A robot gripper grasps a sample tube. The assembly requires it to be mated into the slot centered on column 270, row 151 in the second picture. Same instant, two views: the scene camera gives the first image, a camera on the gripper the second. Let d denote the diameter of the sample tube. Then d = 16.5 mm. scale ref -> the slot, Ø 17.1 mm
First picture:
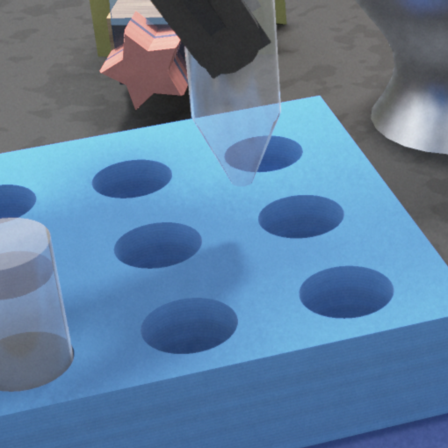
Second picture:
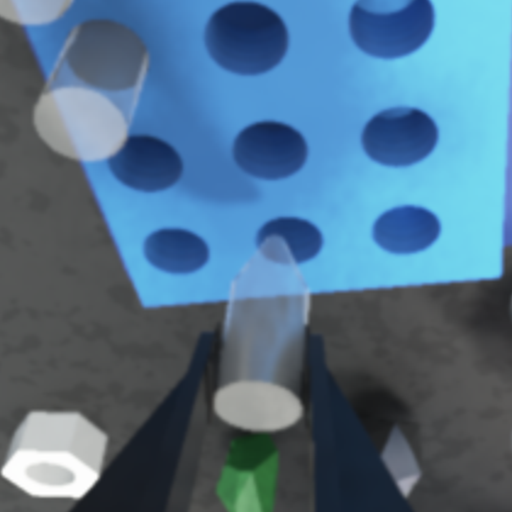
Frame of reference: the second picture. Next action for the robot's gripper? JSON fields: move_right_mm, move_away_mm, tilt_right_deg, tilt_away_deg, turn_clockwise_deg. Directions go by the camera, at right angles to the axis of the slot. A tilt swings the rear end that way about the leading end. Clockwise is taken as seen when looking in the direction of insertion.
{"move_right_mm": -2.3, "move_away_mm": -17.3, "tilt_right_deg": 3, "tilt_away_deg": -1, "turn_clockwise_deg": 0}
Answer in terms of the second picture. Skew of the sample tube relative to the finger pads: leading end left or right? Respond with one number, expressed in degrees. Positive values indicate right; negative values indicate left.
3
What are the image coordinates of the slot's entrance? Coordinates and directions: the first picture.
[158, 244]
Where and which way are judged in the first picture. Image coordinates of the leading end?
[242, 181]
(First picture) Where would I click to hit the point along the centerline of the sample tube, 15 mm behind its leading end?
[236, 111]
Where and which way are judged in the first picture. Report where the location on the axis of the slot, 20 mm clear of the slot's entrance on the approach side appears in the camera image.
[145, 152]
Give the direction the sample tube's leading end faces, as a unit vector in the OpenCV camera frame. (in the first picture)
[0.05, 0.83, 0.56]
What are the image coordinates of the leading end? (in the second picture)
[275, 241]
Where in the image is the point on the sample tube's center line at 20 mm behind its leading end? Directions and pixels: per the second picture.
[267, 311]
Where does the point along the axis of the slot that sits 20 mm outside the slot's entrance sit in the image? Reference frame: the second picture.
[266, 213]
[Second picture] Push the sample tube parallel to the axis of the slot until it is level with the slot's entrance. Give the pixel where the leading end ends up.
[277, 208]
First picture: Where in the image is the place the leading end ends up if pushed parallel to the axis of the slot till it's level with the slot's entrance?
[246, 230]
